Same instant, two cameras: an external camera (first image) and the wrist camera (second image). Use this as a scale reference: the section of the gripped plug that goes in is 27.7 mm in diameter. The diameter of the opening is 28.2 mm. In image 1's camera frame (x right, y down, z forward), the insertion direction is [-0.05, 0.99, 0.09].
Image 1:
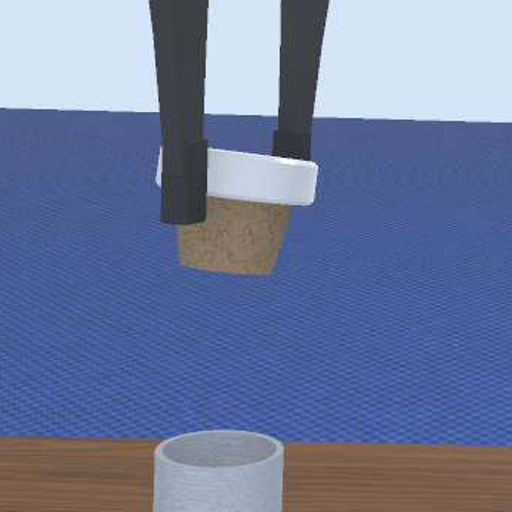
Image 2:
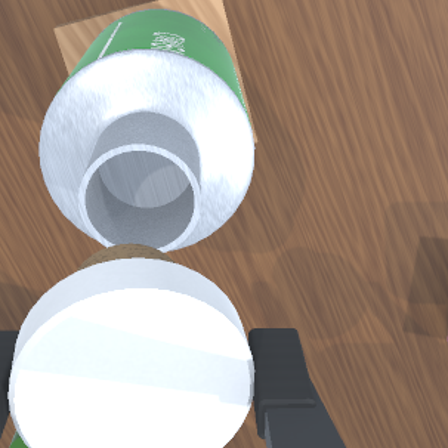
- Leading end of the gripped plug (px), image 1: (225, 267)
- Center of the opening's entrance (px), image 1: (220, 448)
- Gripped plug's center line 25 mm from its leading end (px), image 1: (238, 168)
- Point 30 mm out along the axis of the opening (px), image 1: (223, 332)
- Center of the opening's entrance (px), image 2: (140, 202)
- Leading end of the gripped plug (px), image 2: (128, 294)
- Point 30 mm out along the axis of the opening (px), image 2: (130, 257)
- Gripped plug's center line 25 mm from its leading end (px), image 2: (134, 380)
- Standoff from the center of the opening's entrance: 46 mm
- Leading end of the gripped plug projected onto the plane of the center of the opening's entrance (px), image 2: (142, 200)
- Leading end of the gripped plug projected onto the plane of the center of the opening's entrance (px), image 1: (220, 447)

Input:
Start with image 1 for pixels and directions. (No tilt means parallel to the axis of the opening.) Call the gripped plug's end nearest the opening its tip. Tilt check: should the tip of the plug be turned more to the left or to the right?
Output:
right

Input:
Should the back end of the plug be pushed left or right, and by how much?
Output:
Left, 6°

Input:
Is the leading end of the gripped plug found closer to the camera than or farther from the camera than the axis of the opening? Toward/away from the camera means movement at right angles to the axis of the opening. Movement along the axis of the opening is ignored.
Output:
Farther

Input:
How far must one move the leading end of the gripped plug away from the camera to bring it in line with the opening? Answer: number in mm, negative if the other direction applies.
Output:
-1

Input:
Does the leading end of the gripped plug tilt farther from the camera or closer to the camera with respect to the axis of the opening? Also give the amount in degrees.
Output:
Closer, 4°

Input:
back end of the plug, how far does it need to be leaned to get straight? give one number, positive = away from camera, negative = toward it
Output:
-4°
